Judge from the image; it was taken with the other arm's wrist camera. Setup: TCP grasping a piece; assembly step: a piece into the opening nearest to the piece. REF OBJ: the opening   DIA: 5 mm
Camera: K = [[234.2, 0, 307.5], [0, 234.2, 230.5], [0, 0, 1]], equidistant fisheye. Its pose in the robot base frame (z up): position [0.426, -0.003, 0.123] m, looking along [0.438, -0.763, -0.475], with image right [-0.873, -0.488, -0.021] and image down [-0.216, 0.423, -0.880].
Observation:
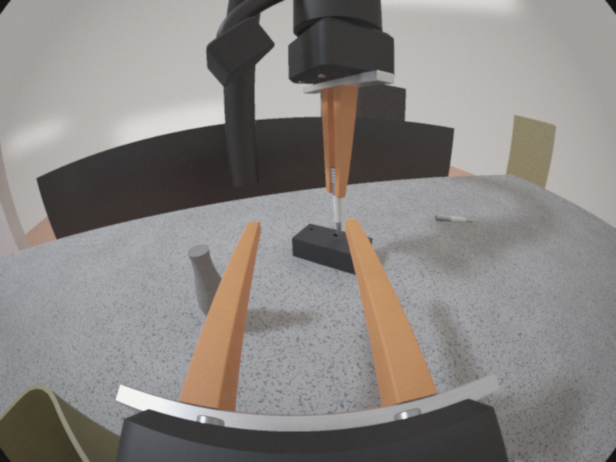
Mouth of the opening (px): (335, 235)
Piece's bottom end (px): (339, 233)
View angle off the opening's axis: 60.7°
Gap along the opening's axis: 4 mm
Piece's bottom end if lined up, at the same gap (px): (335, 230)
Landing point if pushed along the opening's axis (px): (338, 238)
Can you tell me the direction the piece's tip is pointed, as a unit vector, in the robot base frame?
[-0.09, 0.01, -1.00]
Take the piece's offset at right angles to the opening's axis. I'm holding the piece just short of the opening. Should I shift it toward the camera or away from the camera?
I should shift it away from the camera.
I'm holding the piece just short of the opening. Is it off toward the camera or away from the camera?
It's off toward the camera.
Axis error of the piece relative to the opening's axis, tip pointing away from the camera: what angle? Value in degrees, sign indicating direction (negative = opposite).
-2.2
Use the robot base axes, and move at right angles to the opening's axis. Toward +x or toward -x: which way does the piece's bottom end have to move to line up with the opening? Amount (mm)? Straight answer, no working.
+x, 5 mm
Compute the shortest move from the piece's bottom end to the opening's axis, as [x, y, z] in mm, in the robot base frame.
[4.7, -3.7, 0.0]
